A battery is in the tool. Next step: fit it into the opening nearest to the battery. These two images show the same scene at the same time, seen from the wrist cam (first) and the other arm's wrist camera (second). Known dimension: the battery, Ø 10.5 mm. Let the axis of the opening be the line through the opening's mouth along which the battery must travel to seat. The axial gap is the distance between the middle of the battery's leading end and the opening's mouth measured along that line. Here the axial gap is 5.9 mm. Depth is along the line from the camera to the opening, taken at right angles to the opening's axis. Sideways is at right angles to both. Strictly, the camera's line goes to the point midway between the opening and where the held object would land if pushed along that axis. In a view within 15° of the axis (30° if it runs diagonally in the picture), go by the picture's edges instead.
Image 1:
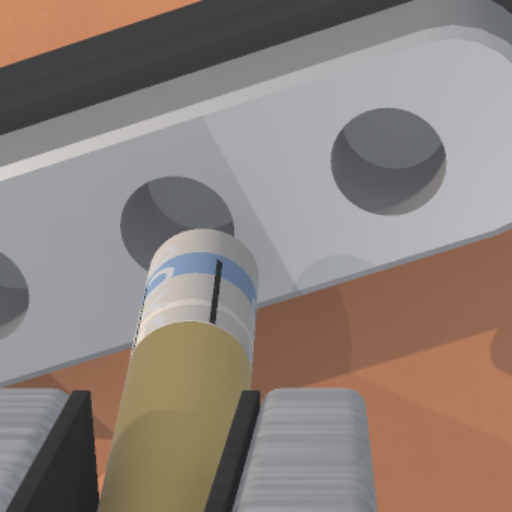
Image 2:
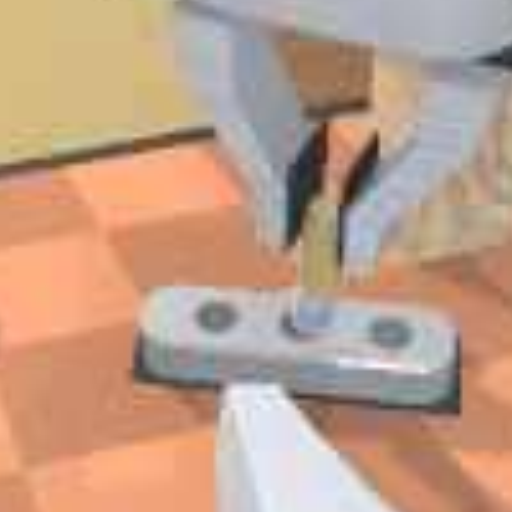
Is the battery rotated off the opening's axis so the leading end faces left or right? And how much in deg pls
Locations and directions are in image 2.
Left, 4°
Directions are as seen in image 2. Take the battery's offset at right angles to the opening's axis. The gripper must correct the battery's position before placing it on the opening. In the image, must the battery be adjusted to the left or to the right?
To the left
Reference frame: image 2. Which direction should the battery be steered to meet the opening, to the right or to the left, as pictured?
It should be steered to the left.
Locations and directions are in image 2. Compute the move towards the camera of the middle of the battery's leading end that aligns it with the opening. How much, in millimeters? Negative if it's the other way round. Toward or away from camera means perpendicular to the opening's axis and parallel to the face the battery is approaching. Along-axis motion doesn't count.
-3.3
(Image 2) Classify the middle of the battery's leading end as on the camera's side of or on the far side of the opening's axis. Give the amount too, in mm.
Camera's side, 3.3 mm
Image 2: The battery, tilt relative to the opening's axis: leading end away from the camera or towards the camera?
Away
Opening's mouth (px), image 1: [177, 229]
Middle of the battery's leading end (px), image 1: [204, 274]
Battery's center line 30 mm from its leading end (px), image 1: [176, 467]
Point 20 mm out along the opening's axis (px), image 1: [132, 322]
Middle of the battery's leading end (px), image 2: [312, 319]
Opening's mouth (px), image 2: [301, 324]
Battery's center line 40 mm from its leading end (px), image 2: [329, 220]
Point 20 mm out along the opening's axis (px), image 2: [303, 272]
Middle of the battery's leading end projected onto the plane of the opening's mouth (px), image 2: [311, 335]
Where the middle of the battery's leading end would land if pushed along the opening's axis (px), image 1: [214, 249]
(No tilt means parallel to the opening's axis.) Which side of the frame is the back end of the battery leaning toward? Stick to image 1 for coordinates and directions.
Right
